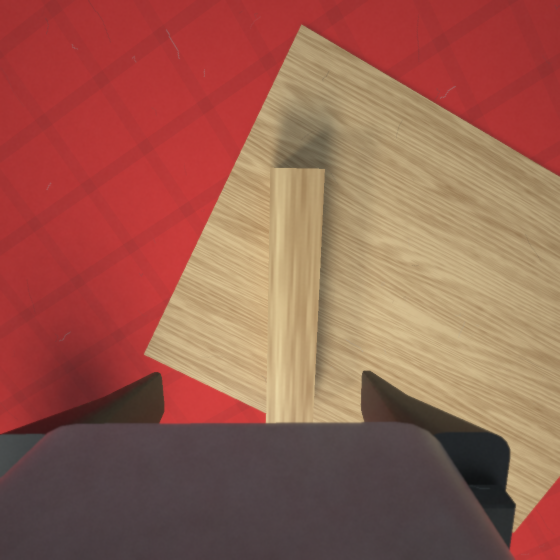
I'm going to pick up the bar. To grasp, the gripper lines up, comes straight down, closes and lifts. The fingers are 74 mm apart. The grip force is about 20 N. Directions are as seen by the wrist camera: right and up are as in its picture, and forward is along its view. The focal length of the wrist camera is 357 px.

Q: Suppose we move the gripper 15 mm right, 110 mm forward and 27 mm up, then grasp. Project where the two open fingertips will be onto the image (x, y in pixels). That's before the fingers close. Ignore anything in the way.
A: (237, 301) and (346, 300)

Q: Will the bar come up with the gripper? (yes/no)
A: yes

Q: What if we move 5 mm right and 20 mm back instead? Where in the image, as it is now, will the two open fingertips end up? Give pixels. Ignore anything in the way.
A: (159, 412) and (393, 410)

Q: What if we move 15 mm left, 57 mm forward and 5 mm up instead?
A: (170, 349) and (309, 347)
